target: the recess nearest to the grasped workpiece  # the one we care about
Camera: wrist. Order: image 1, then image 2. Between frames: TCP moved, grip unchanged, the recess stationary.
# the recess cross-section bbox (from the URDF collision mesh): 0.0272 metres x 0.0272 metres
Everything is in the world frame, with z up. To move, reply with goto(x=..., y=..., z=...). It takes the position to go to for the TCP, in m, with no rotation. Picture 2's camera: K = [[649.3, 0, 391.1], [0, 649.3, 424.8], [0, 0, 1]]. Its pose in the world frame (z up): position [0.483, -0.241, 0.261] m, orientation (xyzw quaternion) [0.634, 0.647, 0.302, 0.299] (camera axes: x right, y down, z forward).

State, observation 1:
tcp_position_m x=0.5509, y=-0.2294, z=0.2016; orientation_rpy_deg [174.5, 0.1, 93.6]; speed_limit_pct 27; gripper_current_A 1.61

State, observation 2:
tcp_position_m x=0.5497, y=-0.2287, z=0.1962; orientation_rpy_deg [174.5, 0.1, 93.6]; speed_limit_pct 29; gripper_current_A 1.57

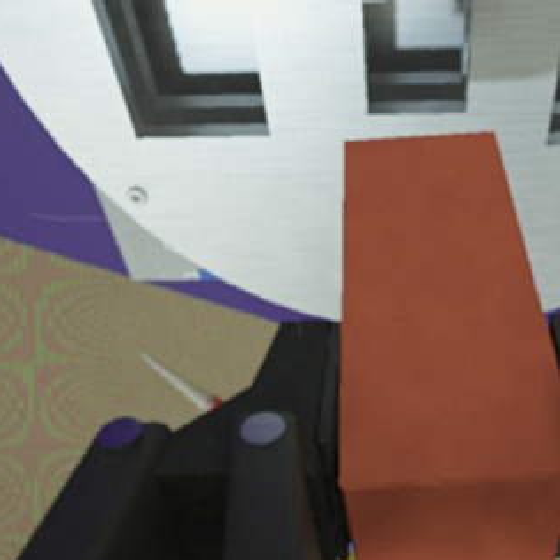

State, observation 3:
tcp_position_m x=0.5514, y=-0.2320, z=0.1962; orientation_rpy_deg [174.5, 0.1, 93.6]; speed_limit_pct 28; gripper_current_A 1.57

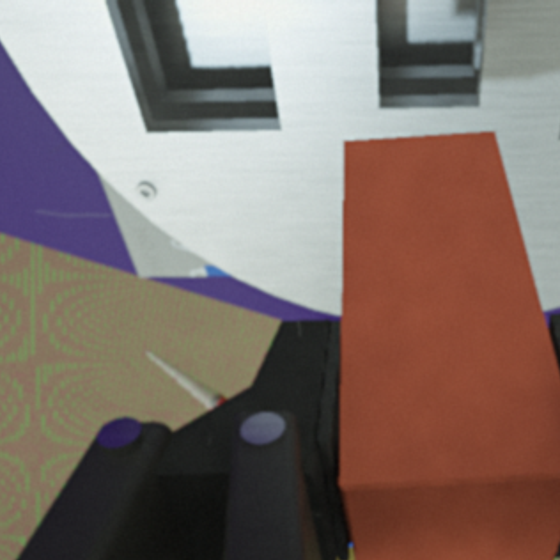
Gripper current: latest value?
1.57 A

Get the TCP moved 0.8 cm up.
goto(x=0.5514, y=-0.2320, z=0.2042)

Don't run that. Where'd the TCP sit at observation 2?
x=0.5497, y=-0.2287, z=0.1962
